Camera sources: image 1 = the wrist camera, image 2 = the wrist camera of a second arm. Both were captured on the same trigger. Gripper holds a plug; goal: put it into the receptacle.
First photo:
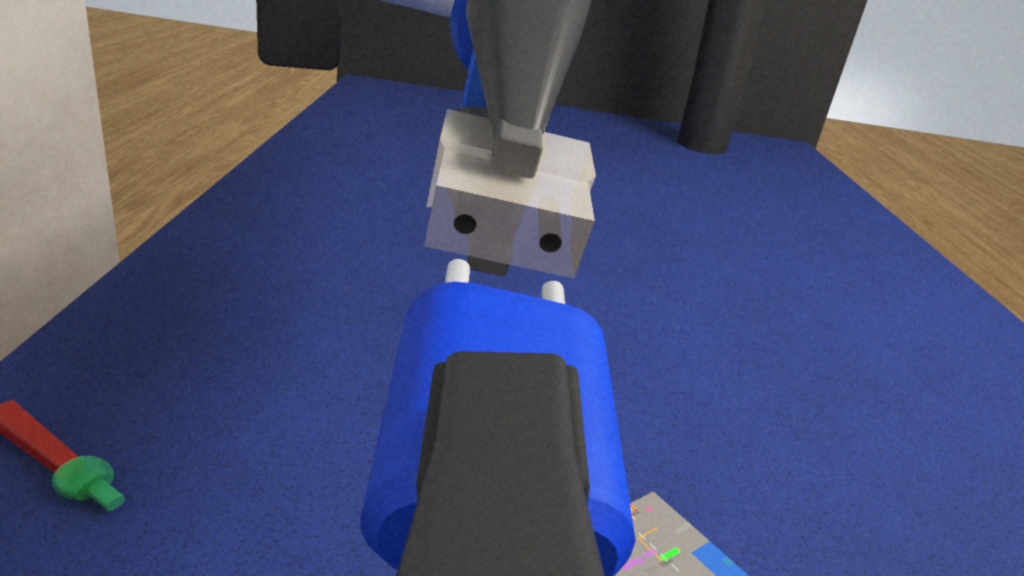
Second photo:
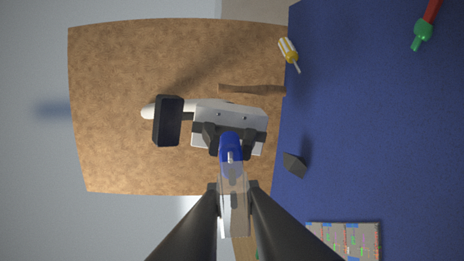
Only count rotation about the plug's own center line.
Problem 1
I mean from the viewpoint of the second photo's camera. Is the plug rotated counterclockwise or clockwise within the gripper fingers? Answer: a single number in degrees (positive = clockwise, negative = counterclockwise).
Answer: -14
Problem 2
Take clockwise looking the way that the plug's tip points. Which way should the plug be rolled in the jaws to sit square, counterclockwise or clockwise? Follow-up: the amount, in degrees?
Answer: Counterclockwise, 14°
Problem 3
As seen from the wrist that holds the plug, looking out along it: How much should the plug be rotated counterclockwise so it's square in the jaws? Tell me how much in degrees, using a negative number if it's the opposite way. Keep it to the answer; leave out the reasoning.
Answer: 14
